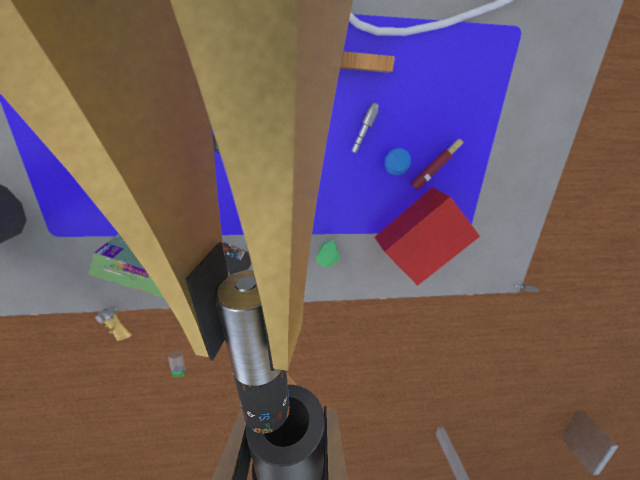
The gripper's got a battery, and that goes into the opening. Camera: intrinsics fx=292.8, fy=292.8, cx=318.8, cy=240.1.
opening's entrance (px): (285, 420)
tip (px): (267, 409)
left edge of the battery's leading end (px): (244, 415)
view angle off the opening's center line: 28°
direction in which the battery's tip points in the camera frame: [0.00, 0.85, 0.52]

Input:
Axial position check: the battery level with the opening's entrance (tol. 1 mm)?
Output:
yes
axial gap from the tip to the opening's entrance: 0.6 mm
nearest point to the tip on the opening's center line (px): (285, 419)
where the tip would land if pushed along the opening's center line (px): (267, 410)
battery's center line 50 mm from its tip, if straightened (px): (246, 287)

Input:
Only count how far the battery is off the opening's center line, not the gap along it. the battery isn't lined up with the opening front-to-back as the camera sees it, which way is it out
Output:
back, away from the camera

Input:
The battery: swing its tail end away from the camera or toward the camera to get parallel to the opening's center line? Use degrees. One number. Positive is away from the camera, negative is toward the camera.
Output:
0

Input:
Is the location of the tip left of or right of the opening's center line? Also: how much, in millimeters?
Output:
left, 5.1 mm

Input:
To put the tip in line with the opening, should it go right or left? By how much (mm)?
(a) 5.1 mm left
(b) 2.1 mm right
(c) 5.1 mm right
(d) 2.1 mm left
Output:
c
